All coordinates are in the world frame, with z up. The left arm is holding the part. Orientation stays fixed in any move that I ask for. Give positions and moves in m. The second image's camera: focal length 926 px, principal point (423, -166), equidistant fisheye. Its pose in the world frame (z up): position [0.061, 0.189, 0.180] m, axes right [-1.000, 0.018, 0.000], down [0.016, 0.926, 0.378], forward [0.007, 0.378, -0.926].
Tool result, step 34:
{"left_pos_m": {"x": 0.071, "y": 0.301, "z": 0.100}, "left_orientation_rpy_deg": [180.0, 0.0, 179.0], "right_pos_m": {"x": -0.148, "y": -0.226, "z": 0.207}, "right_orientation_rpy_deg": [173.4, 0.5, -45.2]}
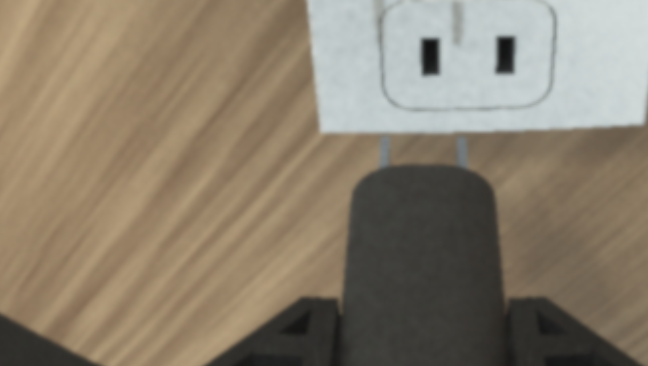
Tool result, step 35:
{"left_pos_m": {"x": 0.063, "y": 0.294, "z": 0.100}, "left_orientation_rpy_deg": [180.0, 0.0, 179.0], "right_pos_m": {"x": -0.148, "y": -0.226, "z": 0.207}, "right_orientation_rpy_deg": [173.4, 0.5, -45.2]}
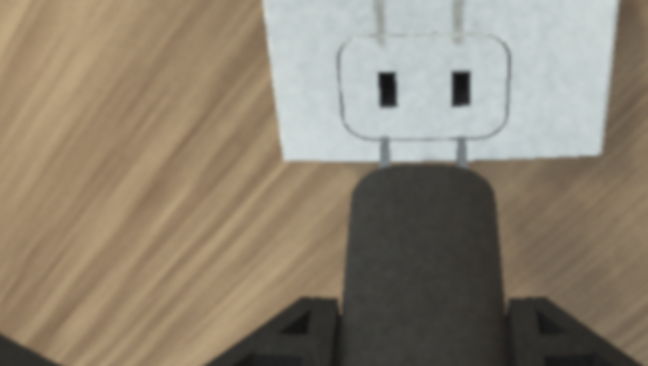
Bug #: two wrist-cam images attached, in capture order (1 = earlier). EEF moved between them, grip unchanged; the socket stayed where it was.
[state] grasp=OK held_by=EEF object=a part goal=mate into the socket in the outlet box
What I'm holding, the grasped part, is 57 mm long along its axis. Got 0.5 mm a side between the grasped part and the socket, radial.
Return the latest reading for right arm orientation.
[173.4, 0.5, -45.2]
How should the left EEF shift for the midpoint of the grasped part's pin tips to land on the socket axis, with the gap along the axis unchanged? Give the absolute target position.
{"x": 0.063, "y": 0.288, "z": 0.100}
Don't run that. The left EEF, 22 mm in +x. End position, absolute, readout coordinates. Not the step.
{"x": 0.085, "y": 0.294, "z": 0.100}
